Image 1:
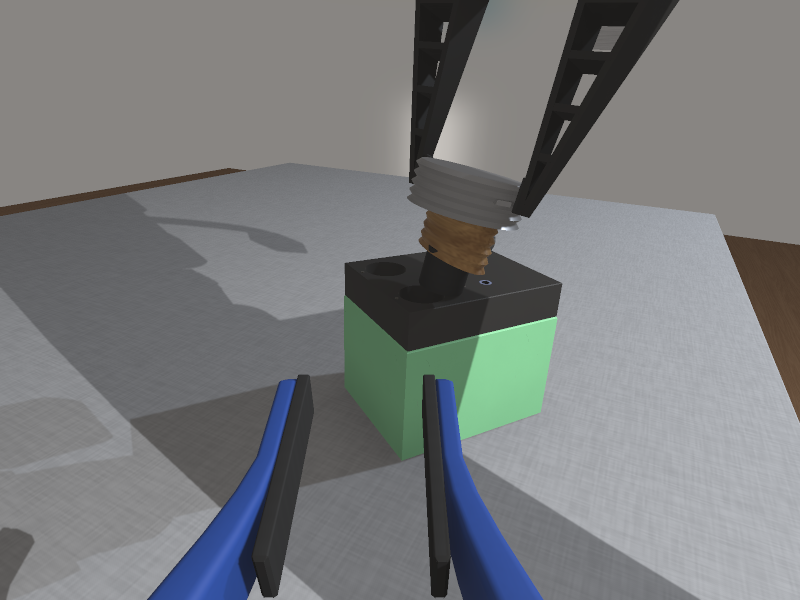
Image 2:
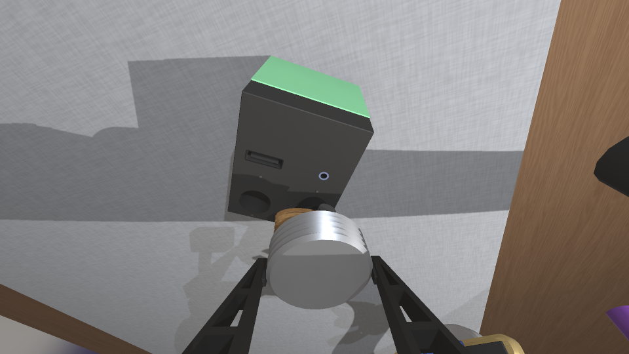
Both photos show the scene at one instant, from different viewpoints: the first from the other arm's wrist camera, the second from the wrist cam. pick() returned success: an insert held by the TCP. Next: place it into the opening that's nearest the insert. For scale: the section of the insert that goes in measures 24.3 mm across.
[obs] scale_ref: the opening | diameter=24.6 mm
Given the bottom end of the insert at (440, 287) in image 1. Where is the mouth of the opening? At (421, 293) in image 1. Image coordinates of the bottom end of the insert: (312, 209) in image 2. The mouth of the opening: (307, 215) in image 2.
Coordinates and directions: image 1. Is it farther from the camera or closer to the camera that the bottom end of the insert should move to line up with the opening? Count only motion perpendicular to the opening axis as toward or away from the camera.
Closer
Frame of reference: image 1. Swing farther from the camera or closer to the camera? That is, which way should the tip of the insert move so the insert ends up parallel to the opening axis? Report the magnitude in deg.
4 degrees farther
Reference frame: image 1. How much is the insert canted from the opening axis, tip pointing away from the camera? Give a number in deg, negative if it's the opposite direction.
-4
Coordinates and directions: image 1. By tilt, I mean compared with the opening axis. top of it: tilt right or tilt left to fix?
left
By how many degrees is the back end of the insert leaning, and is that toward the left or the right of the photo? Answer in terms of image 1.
12°, toward the right.
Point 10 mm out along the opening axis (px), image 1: (422, 276)
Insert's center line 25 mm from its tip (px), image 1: (453, 243)
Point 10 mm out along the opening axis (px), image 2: (306, 224)
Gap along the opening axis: 2.6 mm
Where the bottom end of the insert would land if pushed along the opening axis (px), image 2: (312, 207)
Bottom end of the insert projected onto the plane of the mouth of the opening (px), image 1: (439, 292)
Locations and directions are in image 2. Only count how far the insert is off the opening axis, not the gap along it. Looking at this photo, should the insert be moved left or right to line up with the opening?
It should be moved left.
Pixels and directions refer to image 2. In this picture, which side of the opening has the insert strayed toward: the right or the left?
It has strayed toward the right.
